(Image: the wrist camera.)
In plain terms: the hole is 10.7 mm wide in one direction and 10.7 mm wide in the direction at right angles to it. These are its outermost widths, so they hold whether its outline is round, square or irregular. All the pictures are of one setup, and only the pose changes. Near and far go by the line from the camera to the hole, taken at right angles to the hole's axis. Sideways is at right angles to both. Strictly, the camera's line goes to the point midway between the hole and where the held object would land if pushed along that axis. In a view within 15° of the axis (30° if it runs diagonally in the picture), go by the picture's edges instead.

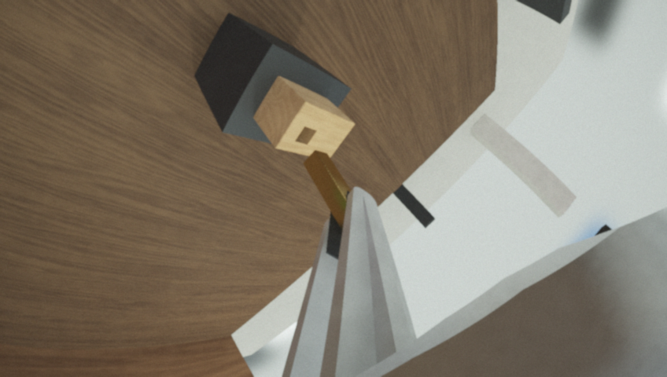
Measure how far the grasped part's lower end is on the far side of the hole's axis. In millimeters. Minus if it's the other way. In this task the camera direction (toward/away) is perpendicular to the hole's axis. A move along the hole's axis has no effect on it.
-9.8
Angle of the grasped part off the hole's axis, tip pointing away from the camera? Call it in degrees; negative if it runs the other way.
-3
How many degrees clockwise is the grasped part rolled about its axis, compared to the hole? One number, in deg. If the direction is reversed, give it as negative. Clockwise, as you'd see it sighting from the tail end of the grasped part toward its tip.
1
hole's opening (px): (306, 135)
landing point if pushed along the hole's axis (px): (292, 131)

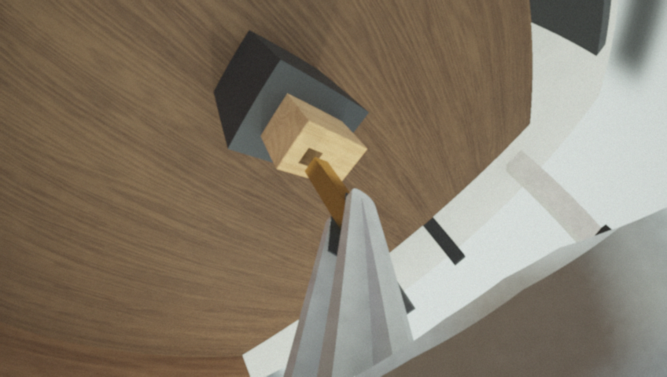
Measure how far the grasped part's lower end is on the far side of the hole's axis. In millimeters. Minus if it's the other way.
0.0
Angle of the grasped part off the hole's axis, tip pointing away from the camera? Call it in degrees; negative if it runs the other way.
0
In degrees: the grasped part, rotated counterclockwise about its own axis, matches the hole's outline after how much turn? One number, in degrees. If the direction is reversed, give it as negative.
0
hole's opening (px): (310, 158)
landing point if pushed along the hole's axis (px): (310, 158)

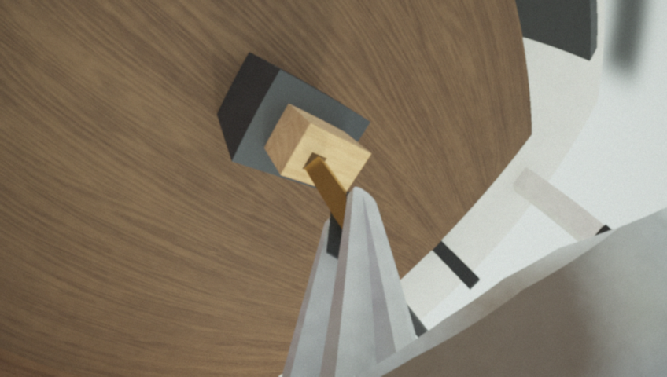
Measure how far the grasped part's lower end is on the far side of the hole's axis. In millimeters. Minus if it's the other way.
-1.3
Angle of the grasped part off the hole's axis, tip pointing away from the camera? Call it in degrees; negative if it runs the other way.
-7
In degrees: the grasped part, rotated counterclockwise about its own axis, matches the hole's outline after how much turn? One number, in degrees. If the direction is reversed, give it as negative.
18
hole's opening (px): (314, 163)
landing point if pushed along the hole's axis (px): (312, 162)

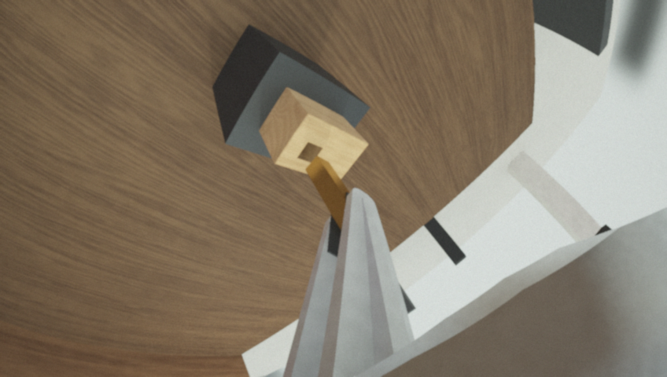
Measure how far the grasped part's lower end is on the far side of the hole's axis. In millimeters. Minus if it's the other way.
5.0
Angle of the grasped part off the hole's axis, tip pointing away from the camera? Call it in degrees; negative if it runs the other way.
0
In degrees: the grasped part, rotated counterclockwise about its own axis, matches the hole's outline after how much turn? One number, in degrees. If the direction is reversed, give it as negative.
6
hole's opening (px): (310, 152)
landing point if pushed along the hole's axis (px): (312, 159)

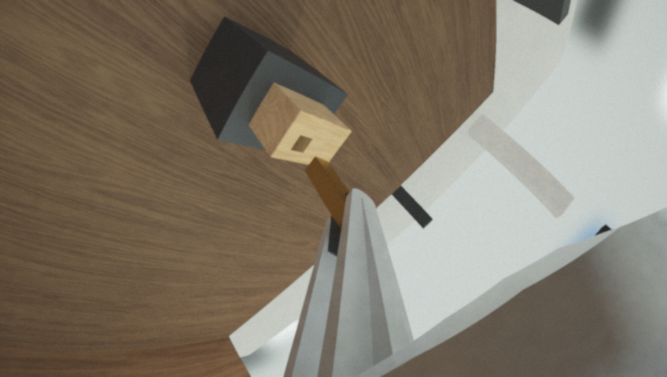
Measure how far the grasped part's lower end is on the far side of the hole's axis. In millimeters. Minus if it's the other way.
-2.9
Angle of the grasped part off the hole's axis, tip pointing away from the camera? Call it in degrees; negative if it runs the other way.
9
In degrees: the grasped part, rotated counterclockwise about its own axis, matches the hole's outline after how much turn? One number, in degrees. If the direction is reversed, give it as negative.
1
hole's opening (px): (301, 144)
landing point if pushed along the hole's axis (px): (297, 143)

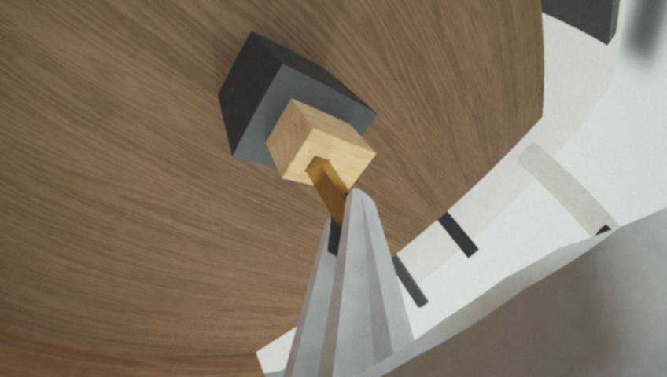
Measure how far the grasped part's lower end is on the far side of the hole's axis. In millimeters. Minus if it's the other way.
0.1
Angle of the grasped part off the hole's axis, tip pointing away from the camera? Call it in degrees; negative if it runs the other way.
0
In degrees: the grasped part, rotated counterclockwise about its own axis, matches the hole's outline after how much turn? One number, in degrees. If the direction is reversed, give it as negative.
0
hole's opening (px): (317, 165)
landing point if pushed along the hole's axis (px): (317, 165)

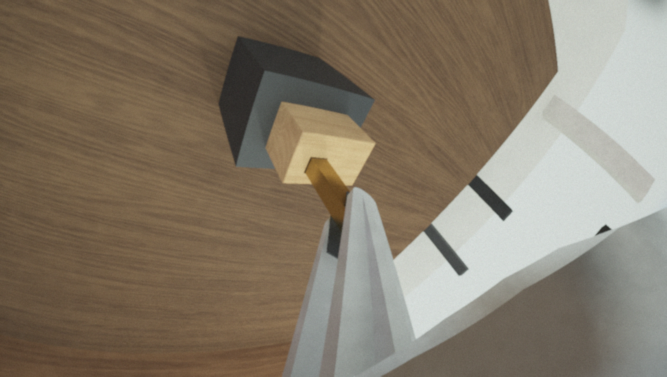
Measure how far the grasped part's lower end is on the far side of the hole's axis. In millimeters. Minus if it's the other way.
0.1
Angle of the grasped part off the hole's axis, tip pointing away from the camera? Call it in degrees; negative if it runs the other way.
0
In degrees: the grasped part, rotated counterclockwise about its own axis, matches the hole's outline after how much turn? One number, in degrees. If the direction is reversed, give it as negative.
0
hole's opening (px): (315, 165)
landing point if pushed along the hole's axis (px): (315, 165)

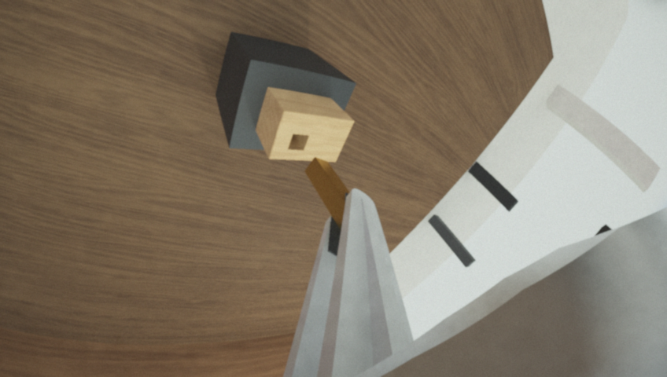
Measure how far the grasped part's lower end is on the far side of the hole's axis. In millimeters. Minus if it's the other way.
1.1
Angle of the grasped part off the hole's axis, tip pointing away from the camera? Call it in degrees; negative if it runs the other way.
0
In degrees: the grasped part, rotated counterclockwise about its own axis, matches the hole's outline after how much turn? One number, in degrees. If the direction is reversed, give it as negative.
16
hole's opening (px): (298, 142)
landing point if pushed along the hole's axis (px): (300, 142)
